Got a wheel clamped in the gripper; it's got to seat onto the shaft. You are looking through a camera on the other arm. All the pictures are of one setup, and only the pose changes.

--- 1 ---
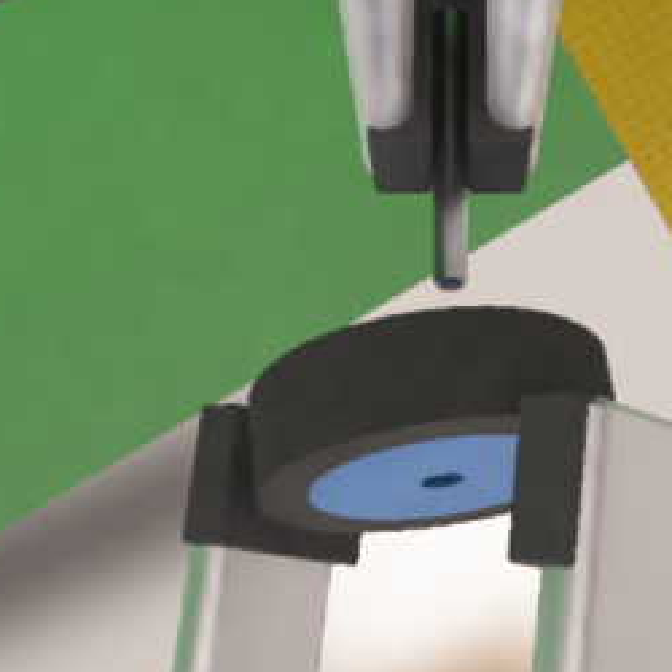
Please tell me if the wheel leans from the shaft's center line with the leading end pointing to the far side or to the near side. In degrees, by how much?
far side, 5.8°
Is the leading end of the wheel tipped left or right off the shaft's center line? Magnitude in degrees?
left, 8.0°
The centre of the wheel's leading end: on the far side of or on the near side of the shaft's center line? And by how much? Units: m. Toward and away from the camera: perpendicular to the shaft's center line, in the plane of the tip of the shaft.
far side, 0.0016 m

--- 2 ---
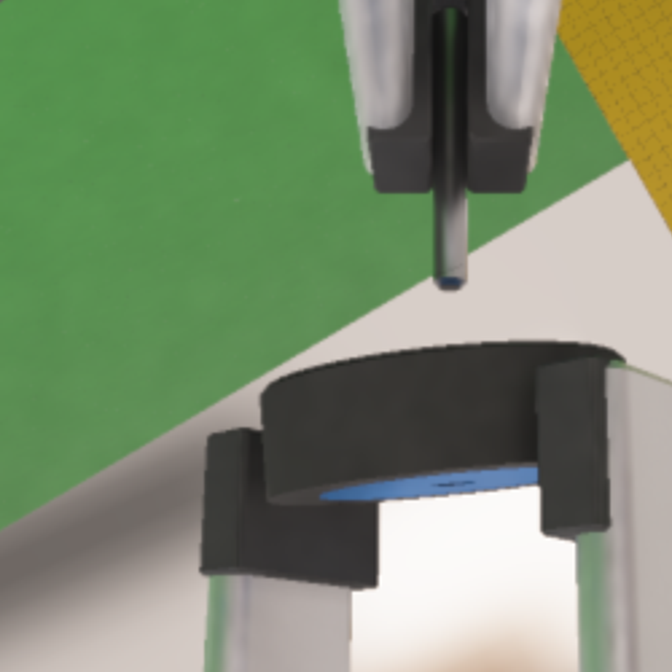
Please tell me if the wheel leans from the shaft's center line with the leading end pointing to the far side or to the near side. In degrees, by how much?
near side, 6.3°
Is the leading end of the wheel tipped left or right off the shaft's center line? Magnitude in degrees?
left, 5.7°
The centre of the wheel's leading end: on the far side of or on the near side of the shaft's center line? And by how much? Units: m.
near side, 0.0013 m

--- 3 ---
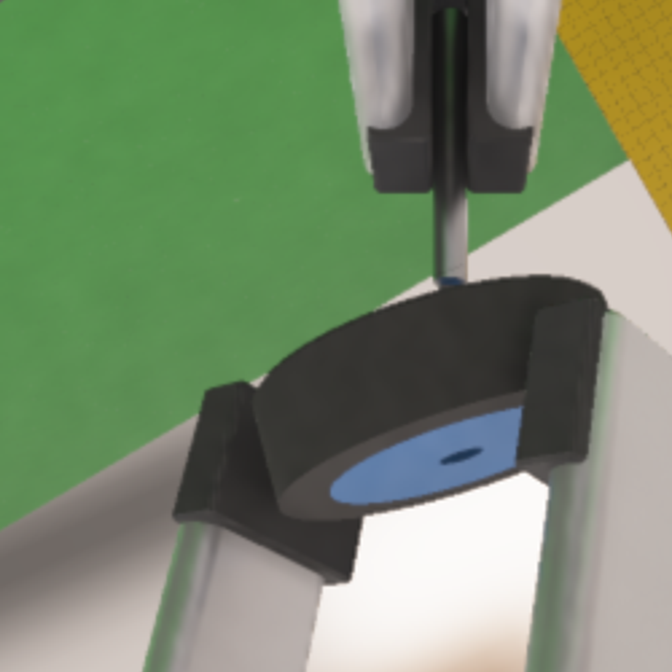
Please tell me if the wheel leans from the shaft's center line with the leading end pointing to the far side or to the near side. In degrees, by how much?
far side, 1.9°
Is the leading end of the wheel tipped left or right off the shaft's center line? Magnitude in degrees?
left, 16.8°
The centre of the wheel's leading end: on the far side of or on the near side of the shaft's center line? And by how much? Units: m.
near side, 0.0029 m

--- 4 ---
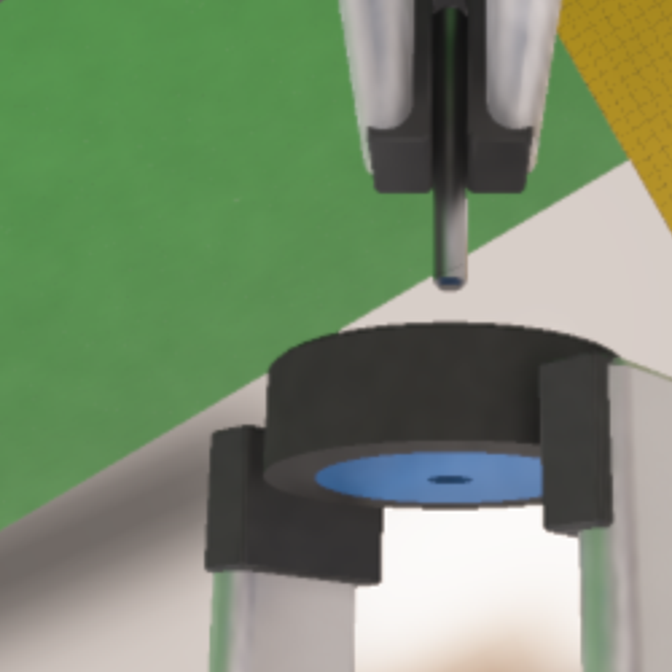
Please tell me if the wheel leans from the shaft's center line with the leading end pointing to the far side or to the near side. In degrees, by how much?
0.0°
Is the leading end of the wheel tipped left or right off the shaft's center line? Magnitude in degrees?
0.0°
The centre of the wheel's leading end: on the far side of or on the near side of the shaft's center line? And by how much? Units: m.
0.0000 m

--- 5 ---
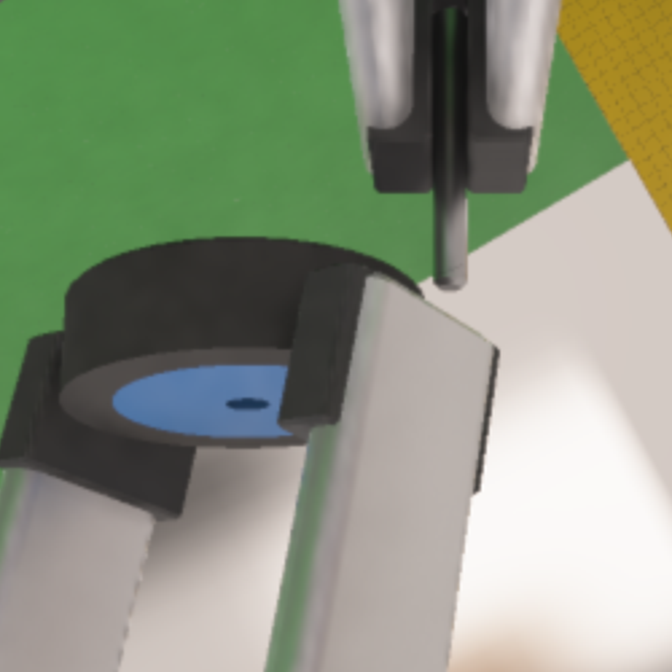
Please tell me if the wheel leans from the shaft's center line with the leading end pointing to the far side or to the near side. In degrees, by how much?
far side, 2.0°
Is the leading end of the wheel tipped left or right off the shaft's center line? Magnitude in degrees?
left, 2.2°
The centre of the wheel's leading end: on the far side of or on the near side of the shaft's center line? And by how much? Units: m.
far side, 0.0029 m
